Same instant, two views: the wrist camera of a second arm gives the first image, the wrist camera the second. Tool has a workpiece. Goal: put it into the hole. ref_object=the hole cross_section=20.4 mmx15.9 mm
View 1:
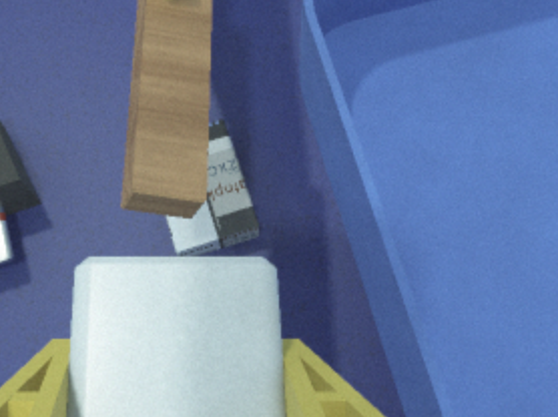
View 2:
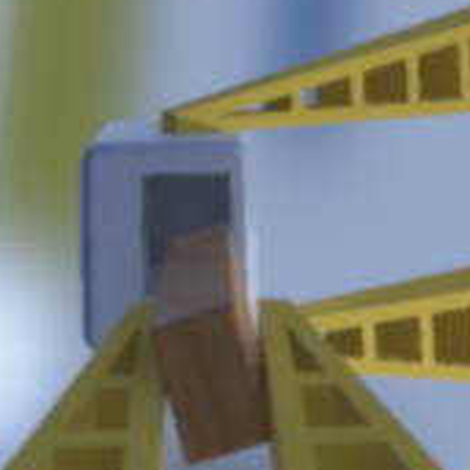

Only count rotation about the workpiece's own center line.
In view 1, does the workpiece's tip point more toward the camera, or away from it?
Toward
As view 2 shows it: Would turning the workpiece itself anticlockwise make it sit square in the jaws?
No
